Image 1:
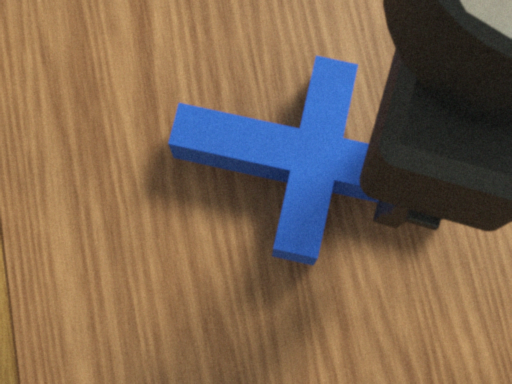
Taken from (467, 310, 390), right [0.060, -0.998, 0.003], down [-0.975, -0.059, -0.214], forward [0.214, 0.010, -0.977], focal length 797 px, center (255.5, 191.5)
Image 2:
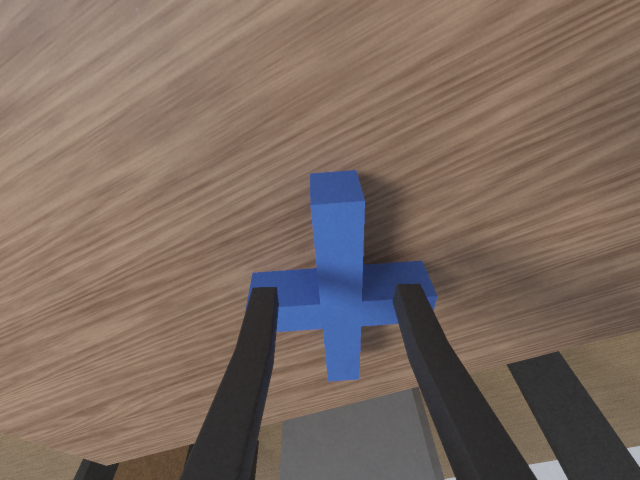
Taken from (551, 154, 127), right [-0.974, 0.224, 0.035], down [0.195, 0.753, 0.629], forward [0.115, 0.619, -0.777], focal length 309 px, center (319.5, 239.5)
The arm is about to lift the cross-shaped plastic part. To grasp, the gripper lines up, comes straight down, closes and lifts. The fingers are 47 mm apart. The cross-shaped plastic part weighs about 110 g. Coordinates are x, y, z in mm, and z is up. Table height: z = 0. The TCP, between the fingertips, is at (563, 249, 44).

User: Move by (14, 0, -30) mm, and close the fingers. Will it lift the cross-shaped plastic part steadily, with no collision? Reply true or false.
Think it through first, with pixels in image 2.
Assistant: Open fingertips: (254, 253) and (350, 251)
Their height above the table: 14 mm
Way in: a finger hits the cross-shaped plastic part at (354, 277).
Answer: false

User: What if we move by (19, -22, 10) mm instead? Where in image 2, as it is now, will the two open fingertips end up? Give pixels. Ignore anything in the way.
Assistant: (203, 287) and (341, 284)

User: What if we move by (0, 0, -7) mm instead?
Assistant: (279, 283) and (390, 281)
